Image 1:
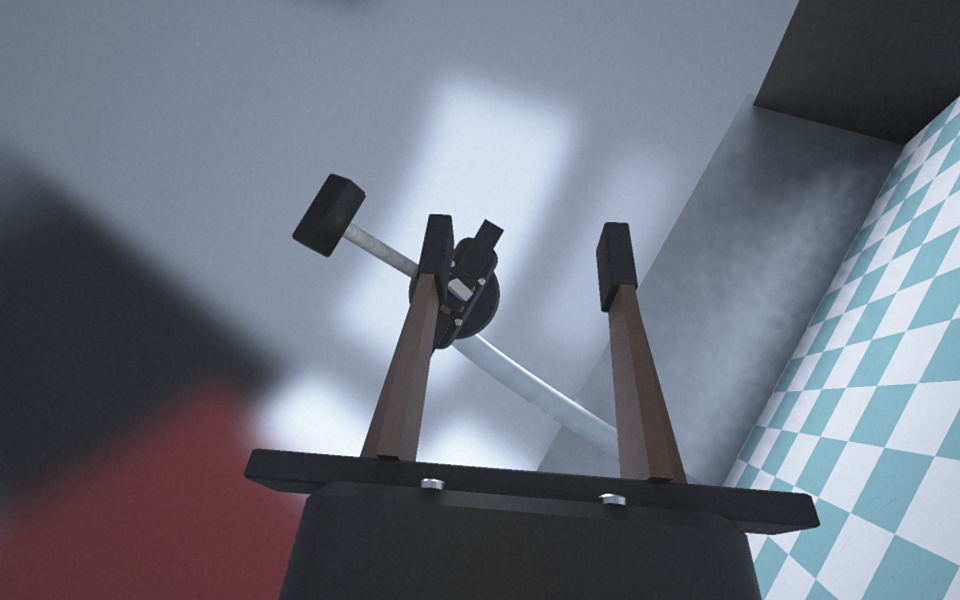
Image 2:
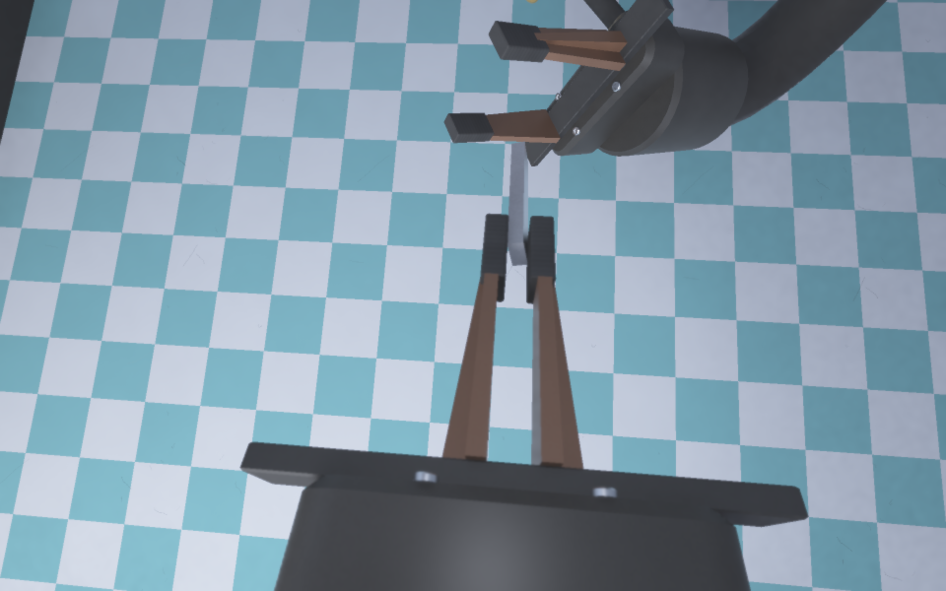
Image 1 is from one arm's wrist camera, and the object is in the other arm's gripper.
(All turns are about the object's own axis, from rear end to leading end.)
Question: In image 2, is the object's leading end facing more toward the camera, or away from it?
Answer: Away

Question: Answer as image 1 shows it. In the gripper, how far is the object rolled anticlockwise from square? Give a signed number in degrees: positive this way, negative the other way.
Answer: -13

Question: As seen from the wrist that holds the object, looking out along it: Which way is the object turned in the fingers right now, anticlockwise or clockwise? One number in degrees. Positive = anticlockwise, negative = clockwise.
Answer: +13
